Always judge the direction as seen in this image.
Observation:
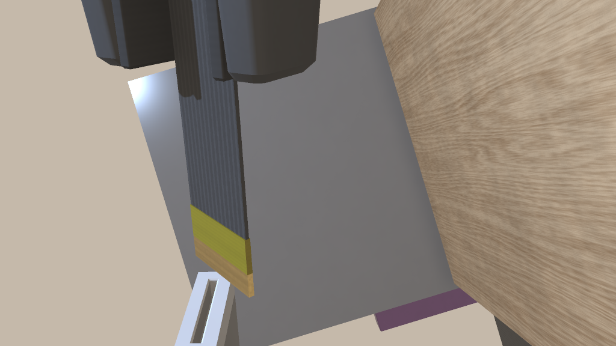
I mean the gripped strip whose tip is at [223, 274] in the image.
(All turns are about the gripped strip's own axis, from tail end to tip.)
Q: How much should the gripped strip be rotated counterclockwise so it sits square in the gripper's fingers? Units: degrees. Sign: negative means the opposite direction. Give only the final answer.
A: +16

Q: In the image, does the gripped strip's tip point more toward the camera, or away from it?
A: Away
